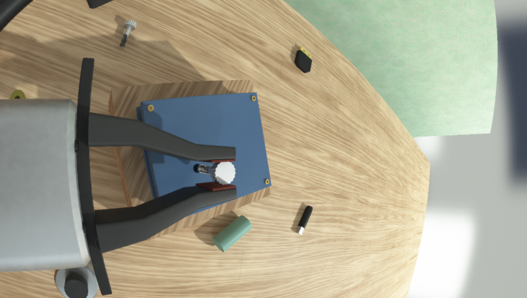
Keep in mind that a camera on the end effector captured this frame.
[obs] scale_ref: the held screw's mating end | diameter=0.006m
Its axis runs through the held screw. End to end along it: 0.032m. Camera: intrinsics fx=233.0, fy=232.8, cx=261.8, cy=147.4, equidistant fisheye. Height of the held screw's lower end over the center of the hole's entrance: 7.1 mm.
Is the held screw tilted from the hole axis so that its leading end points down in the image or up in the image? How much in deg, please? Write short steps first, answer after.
Leading end at [201, 168]
30 mm back along its center line: [223, 172]
If it were straight, that would be at [222, 171]
The difference has a component of 1.4 px down in the image
At about 1.69 px/mm, that's 1.4 / 1.69 = 0.8 mm
Its back end leans asin(0.8 / 30) = 2° that way, so its leading end points up in the image
Final answer: Up, 2°
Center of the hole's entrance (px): [197, 168]
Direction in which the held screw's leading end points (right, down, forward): [-0.66, 0.00, 0.75]
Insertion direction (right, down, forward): [-0.64, 0.03, 0.77]
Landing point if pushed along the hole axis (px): [197, 168]
